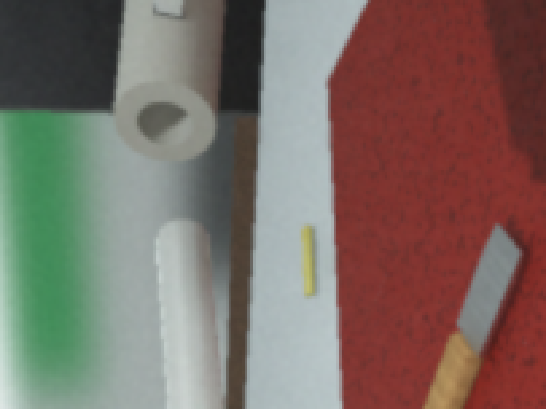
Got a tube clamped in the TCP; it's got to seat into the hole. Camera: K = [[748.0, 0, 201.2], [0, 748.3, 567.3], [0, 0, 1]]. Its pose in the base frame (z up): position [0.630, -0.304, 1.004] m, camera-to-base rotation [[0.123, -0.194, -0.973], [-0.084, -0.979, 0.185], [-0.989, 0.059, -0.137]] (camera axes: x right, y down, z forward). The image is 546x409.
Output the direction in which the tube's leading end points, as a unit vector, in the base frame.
[0.00, 1.00, -0.01]
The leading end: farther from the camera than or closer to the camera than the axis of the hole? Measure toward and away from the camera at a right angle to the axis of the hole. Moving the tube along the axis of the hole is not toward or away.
Farther
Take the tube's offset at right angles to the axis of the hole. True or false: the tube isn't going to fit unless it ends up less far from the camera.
True
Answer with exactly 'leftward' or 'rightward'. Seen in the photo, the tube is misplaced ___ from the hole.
rightward
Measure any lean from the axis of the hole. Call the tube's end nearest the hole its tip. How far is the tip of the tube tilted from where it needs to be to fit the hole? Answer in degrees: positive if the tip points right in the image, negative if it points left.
-8°
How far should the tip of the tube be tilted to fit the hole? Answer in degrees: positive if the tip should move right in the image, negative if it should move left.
+8°
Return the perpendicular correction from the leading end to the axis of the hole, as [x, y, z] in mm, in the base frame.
[1.1, 0.7, 4.5]
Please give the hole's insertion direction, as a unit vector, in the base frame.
[0.00, 0.99, -0.15]
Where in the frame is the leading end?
[181, 234]
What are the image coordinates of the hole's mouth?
[164, 124]
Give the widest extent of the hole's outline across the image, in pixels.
56
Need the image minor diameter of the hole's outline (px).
43
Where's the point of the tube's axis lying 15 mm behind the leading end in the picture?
[188, 314]
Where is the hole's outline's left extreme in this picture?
[136, 120]
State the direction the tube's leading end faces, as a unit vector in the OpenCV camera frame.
[-0.08, -0.98, 0.19]
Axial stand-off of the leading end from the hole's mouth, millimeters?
20.1 mm
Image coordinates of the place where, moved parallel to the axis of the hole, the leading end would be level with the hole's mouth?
[190, 133]
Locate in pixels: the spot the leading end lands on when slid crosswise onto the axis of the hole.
[155, 226]
